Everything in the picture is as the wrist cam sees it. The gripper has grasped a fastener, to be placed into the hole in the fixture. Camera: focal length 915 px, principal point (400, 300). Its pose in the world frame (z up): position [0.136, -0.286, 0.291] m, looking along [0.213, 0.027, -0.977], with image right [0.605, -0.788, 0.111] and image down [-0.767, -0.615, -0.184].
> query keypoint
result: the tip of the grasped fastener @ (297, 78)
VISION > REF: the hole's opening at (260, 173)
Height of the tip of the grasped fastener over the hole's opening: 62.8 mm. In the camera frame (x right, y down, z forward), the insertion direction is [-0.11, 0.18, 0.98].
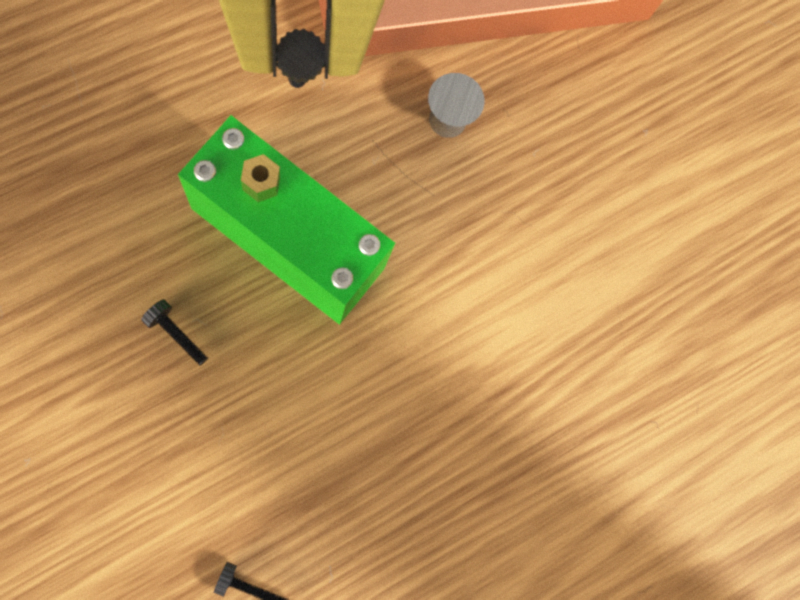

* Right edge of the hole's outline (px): (269, 173)
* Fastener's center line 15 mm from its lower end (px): (299, 63)
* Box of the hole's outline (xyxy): [251, 165, 269, 182]
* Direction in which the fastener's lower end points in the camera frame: [-0.14, -0.03, 0.99]
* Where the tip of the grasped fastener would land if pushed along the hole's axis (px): (297, 173)
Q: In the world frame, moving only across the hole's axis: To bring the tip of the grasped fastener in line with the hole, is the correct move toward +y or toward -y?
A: +y
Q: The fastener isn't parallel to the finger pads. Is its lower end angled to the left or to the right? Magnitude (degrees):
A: 2 degrees left
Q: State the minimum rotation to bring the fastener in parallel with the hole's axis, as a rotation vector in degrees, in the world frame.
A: [-9, 9, 0]
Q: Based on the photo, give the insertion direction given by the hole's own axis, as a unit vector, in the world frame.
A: [0.00, 0.00, -1.00]
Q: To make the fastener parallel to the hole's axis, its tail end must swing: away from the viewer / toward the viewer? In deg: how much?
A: 13 degrees away
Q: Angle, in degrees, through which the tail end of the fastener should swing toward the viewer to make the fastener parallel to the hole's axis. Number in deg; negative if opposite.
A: -13
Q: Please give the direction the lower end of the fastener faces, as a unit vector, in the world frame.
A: [0.15, 0.16, -0.98]
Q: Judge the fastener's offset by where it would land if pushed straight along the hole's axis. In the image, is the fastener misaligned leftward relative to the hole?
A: No
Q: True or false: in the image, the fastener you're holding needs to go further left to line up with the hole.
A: True
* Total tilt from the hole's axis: 13 degrees
